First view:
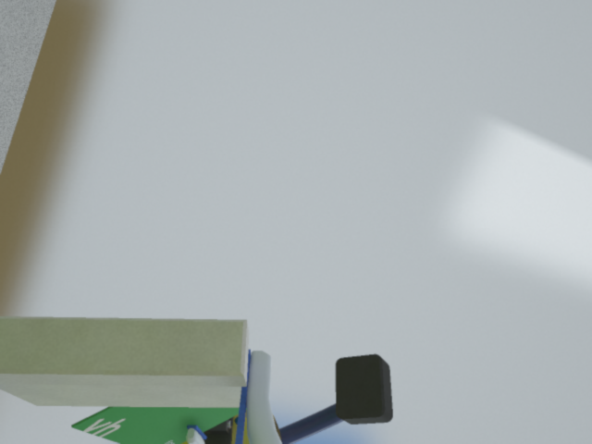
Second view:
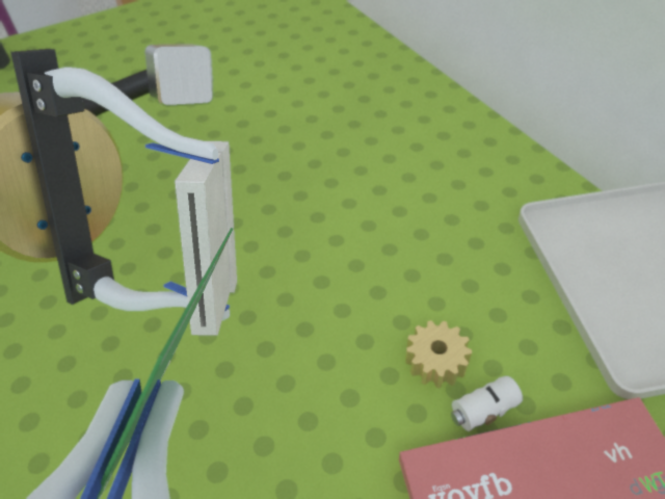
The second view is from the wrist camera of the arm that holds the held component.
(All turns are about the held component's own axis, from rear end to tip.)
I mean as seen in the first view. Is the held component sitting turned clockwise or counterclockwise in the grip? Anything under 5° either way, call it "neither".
Counterclockwise
